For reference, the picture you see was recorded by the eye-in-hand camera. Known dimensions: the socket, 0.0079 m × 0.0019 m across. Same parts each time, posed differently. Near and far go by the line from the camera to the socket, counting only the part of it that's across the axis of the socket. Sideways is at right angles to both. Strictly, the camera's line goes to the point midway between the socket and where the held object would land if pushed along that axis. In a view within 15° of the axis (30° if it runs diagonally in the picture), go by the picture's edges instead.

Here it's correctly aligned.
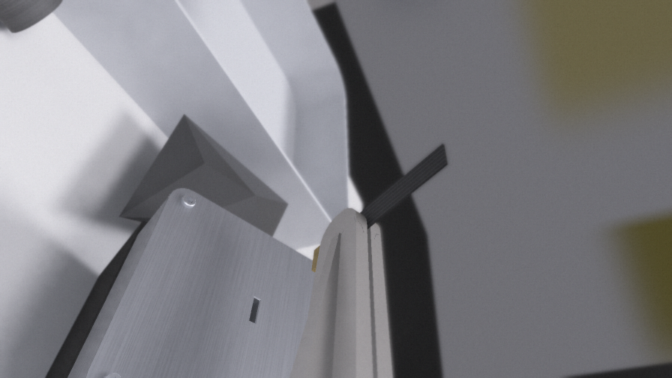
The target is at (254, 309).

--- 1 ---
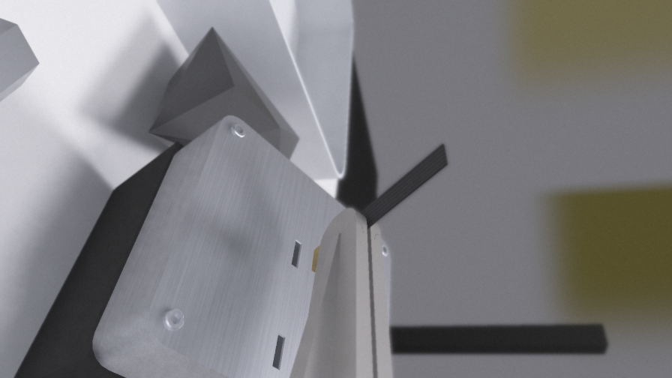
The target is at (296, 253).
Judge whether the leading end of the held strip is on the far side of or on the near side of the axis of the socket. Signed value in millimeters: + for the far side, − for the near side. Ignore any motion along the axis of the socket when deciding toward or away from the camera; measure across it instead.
-6.8

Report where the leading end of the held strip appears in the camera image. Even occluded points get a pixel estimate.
(314, 261)

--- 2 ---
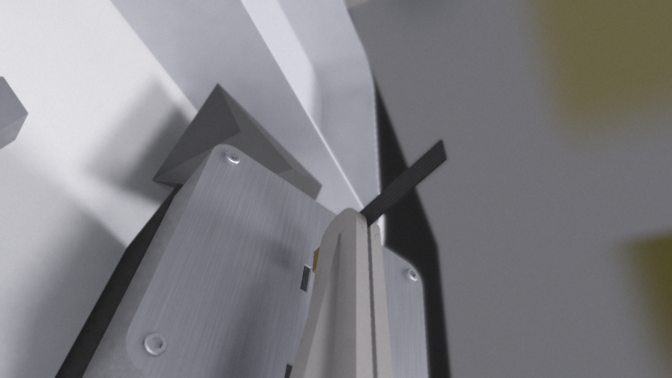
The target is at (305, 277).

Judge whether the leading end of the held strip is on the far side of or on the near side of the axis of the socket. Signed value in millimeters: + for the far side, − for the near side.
2.6

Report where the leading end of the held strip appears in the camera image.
(314, 262)

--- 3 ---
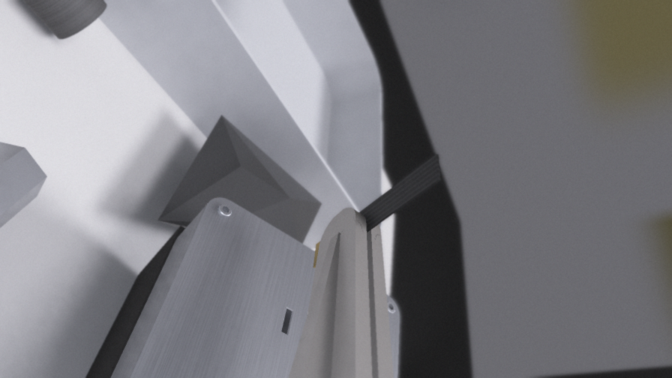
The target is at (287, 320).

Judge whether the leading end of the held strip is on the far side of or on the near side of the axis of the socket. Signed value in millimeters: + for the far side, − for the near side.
-1.6

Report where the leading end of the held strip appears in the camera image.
(316, 256)

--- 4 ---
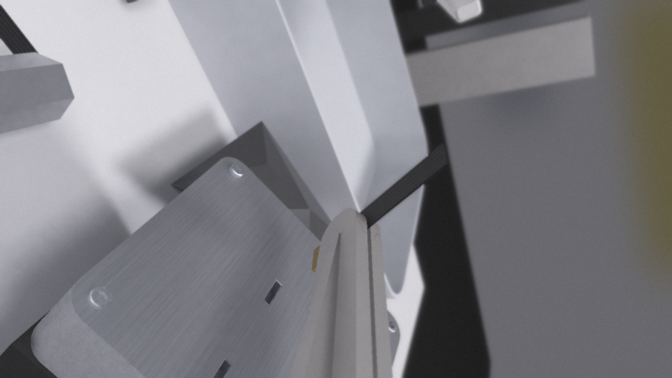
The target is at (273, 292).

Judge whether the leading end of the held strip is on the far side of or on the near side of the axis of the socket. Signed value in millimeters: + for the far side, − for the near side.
5.0

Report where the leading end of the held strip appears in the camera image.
(314, 261)

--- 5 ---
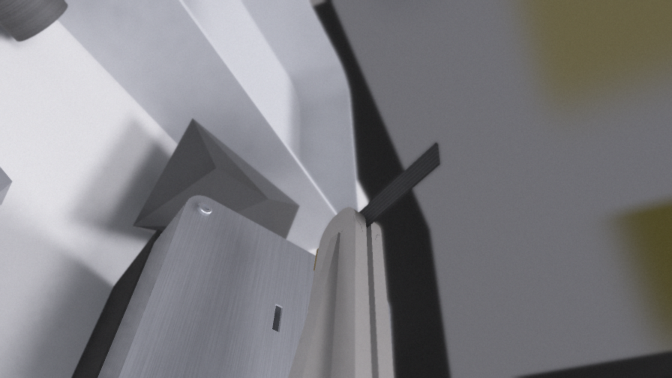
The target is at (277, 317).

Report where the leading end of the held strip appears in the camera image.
(316, 260)

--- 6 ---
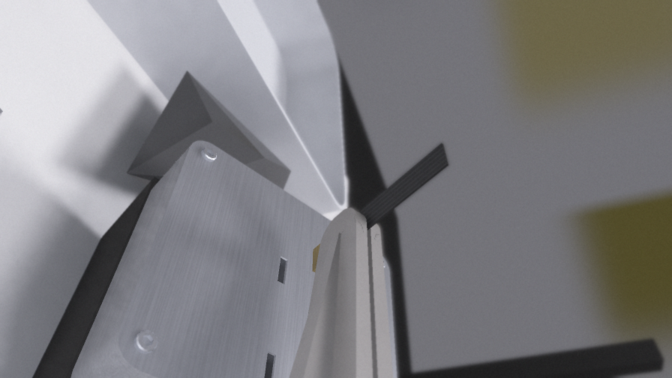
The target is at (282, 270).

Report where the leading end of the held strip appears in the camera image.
(314, 260)
